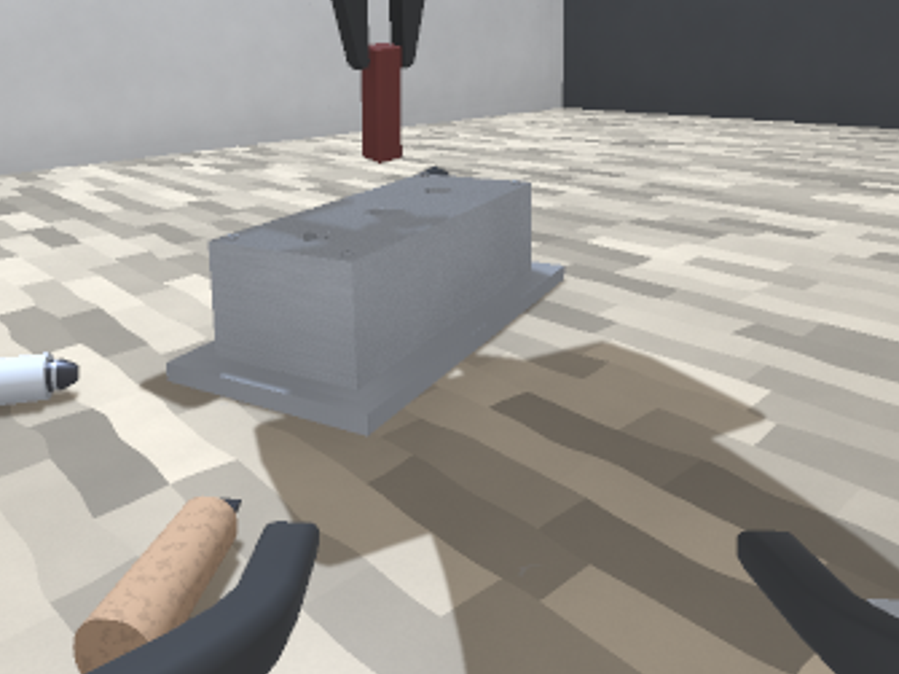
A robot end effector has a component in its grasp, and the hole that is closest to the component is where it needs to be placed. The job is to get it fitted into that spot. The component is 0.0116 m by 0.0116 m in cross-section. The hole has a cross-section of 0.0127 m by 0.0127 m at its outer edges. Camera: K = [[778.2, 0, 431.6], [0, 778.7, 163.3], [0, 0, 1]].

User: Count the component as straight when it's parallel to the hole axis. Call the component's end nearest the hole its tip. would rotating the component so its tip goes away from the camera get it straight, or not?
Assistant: no
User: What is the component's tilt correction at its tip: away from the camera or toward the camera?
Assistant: The tip needs 9° toward the camera.
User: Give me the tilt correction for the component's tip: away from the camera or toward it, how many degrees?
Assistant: Toward the camera, 9°
